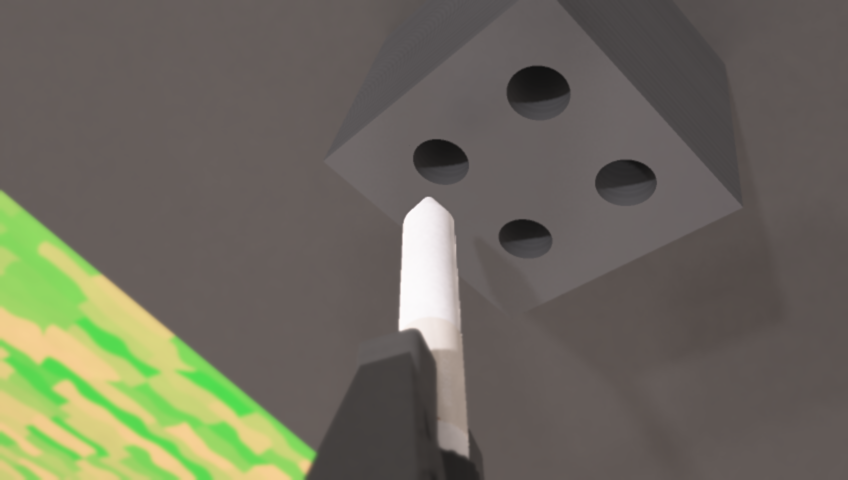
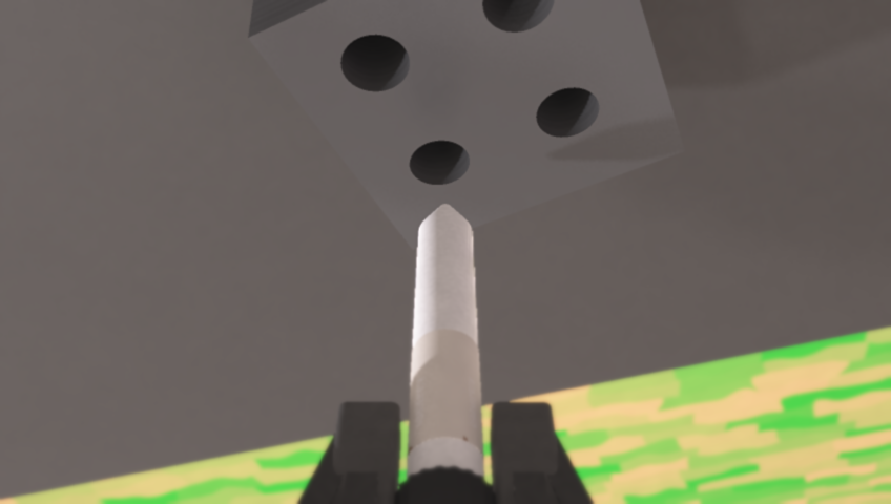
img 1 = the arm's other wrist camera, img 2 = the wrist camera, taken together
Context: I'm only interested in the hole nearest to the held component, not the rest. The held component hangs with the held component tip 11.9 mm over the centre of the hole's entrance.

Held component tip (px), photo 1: (428, 202)
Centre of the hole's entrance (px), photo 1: (440, 162)
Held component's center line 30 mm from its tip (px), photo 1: (429, 306)
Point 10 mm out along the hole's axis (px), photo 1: (430, 195)
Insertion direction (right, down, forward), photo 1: [0.21, -0.68, 0.70]
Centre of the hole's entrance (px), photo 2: (439, 163)
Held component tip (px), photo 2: (445, 209)
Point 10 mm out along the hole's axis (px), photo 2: (443, 202)
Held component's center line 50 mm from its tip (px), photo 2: (445, 421)
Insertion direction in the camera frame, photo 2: [-0.08, -0.76, 0.65]
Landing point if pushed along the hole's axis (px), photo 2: (440, 162)
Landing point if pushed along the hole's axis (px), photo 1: (441, 162)
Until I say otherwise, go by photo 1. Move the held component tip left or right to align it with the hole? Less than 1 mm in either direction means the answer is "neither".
neither
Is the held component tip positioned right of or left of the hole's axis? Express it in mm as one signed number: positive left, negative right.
-0.2
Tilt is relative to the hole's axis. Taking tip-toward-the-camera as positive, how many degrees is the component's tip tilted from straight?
-12.6 degrees
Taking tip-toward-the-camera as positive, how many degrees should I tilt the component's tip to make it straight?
12.6 degrees
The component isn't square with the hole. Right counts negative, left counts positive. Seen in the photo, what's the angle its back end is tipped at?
-9.6°
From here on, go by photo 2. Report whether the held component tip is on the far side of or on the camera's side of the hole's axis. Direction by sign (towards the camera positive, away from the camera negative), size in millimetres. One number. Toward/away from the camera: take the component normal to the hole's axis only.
0.1
